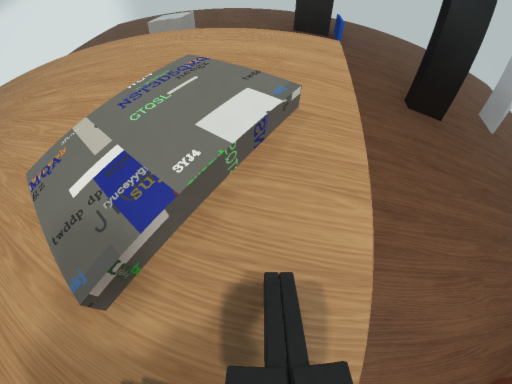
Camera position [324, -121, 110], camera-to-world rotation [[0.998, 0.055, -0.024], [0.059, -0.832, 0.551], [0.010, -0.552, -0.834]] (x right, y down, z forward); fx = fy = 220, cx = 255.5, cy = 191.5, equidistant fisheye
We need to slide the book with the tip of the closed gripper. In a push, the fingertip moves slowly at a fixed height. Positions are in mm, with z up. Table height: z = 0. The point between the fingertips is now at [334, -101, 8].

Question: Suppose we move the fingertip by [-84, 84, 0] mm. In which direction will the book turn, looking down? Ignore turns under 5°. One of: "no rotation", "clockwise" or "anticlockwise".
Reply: no rotation

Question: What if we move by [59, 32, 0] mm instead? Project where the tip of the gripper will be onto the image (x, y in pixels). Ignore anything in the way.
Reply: [380, 220]

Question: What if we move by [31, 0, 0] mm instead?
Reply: [341, 278]

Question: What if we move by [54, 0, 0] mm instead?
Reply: [381, 275]

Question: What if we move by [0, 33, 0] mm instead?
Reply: [279, 215]
